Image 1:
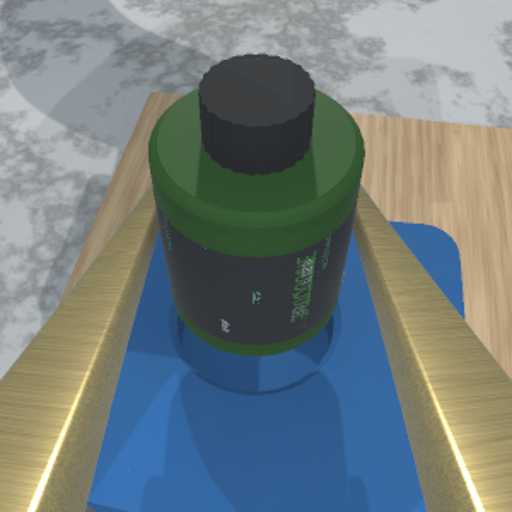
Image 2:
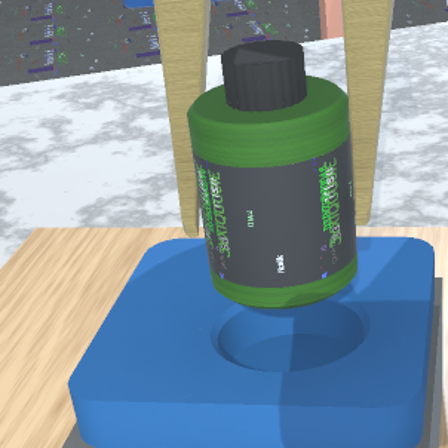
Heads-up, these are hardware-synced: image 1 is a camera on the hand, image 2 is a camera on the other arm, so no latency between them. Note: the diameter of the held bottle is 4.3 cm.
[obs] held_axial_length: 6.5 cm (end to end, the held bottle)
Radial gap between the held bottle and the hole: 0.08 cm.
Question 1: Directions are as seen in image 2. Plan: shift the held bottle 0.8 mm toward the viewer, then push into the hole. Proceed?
Yes. It's already straight, so go ahead.
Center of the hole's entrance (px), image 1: [255, 317]
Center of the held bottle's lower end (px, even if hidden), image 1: [255, 286]
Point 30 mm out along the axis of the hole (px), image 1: [255, 255]
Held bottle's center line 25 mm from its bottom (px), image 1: [255, 226]
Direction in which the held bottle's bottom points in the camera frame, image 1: [0.00, 0.77, 0.64]
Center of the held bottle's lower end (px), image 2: [284, 275]
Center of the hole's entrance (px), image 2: [289, 327]
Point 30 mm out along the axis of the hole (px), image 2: [280, 237]
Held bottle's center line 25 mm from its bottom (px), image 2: [276, 197]
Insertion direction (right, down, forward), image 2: [0.09, 0.83, 0.55]
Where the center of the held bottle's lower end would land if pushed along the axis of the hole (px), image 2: [289, 326]
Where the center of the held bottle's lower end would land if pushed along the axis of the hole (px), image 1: [255, 319]
